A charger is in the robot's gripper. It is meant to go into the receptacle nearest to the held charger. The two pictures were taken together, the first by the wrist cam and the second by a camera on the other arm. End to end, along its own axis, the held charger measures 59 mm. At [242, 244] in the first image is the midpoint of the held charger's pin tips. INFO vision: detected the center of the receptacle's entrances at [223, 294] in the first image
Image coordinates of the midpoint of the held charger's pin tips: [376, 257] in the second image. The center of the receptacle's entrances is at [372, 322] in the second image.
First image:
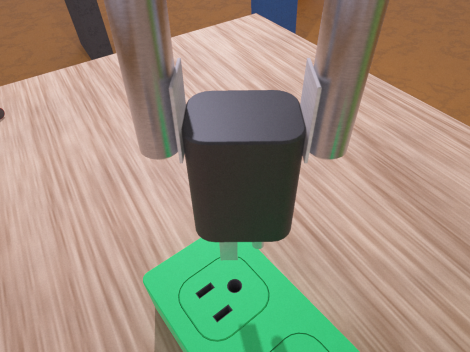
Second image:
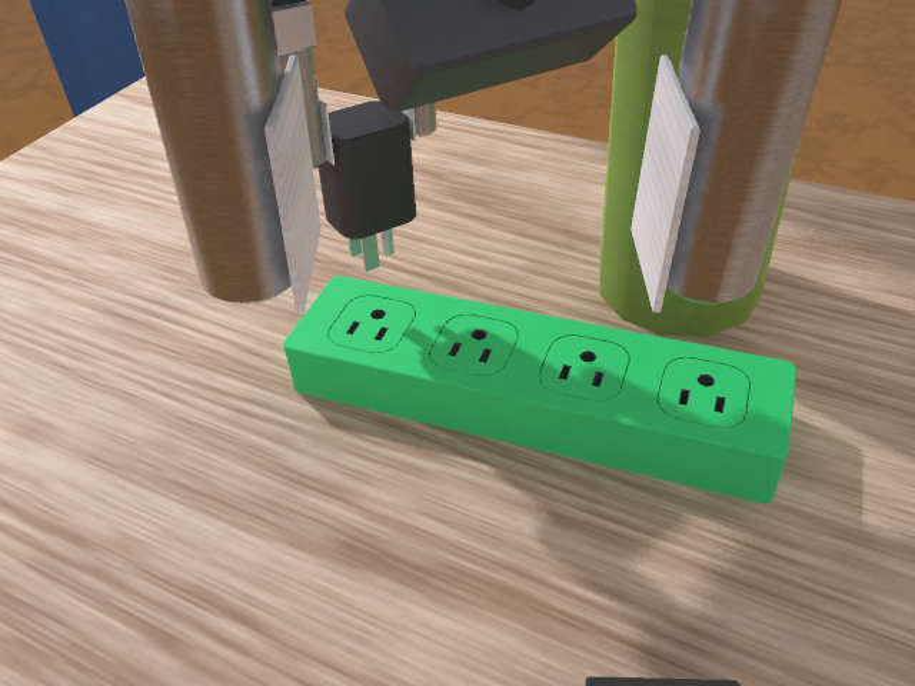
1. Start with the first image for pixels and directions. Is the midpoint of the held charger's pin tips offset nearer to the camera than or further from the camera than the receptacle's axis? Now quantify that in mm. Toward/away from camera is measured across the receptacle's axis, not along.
7 mm further
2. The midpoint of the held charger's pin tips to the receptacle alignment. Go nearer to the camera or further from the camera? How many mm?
7 mm nearer
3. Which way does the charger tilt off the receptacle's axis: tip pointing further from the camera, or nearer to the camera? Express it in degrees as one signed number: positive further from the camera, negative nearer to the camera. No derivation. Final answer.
-2
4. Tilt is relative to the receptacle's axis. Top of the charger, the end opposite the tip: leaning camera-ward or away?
Away
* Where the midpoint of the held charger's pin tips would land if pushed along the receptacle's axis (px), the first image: [244, 277]
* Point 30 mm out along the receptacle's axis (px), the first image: [217, 255]
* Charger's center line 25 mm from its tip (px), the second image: [369, 203]
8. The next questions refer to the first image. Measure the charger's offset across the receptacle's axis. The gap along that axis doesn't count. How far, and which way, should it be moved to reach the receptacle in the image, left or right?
10 mm left
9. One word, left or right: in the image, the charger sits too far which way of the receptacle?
right
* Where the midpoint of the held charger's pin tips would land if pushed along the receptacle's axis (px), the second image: [383, 305]
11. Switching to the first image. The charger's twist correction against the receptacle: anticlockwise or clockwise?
The twist correction is anticlockwise.
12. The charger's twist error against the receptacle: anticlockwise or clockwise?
The twist error is clockwise.
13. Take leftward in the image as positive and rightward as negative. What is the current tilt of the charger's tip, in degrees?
3°
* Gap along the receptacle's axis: 25 mm
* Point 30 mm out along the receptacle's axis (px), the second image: [363, 264]
